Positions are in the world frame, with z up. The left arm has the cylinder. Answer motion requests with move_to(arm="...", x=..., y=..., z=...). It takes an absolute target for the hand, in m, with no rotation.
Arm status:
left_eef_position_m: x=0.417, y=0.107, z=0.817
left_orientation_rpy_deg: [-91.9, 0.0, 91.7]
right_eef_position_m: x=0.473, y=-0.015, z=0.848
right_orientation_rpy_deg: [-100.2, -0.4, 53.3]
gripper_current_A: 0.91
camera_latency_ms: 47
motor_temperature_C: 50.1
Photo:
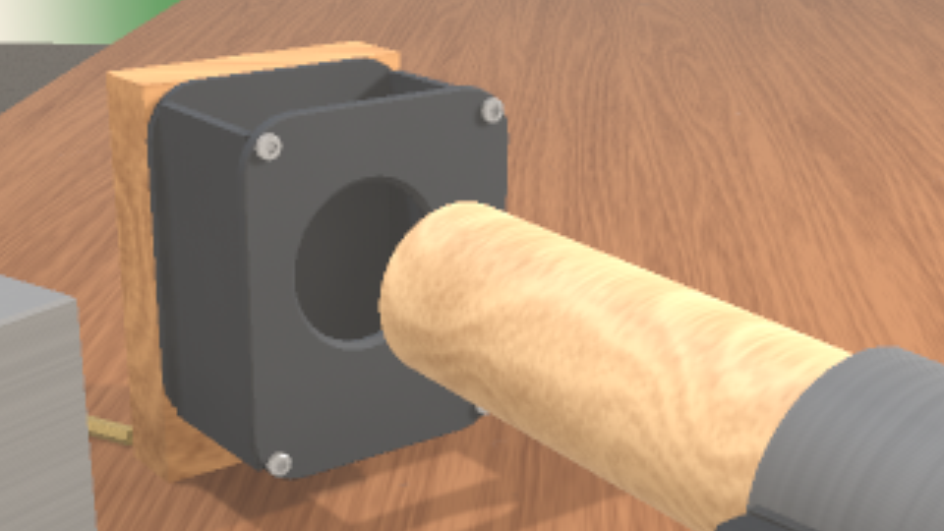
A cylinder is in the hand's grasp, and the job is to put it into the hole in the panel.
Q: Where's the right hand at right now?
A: x=0.473, y=-0.015, z=0.848
